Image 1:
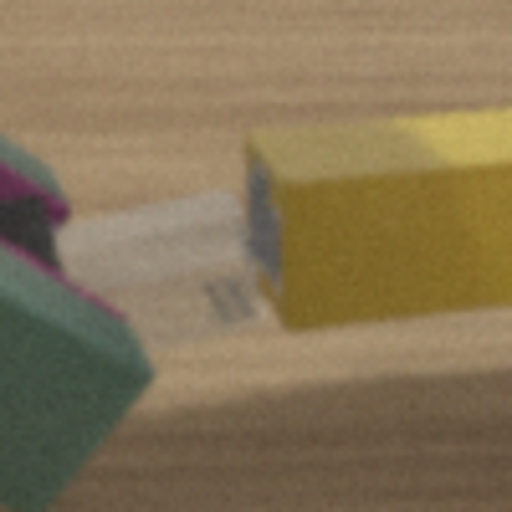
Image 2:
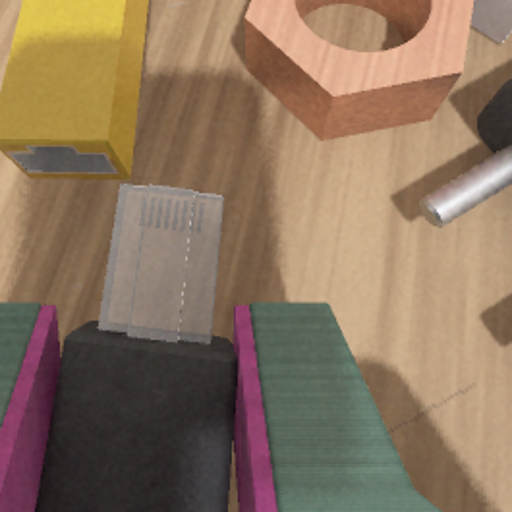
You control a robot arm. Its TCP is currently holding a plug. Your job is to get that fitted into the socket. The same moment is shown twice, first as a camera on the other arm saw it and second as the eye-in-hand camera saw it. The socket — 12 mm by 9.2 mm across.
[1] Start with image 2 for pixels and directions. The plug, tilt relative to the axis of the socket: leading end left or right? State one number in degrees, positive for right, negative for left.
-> 2
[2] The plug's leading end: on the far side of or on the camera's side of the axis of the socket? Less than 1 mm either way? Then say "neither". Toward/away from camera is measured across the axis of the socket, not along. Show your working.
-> Image 2: leading end at [173, 192], socket at [64, 162]
Image 1: leading end at [248, 258], socket at [263, 231]
Let g be the gap along the axis, d the offset away from image 2's camera, and s the offset to the right in image 2
s ≈ 13.6 mm
In image 2 it looks 1.8 mm out along the axis: 0.95 g + 0.31 d - 0.03 s = 1.8
In image 1 it looks 2.1 mm across the axis (down is positive): 0.82 d + 0.58 s = 2.1
Solving: g = 4.6 mm, d = -7.1 mm
Answer: camera's side
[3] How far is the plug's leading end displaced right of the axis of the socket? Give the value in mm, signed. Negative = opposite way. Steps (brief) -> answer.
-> Leading end at [173, 192], socket at [64, 162]
Gap along the axis ≈ 4.6 mm
Pushed straight in, it lands at [175, 154]
Its miss has a component of 109.6 px right
Scale that way ≈ 8.06 px/mm
Offset = 109.6 / 8.06 = 13.6 mm
Answer: 13.6
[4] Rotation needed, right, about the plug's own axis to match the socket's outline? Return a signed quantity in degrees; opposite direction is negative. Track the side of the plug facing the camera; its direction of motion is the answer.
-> -6
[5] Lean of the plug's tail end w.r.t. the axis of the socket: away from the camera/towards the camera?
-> away
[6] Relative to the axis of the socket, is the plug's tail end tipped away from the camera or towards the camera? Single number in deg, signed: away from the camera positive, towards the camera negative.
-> 11
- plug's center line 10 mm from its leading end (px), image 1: [129, 287]
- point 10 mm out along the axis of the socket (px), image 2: [50, 243]
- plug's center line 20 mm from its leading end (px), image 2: [149, 388]
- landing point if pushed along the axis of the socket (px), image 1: [303, 252]
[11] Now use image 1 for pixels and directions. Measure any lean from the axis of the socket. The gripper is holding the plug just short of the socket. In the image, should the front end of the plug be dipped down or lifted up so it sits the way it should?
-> down
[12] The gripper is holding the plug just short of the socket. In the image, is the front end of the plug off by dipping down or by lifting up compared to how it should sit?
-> up
